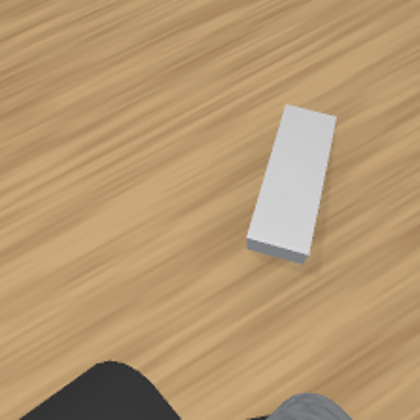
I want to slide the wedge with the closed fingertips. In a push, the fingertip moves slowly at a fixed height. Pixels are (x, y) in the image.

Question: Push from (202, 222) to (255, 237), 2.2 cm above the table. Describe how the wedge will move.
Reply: It slides, and turns counterclockwise by about 10° (seen from above).
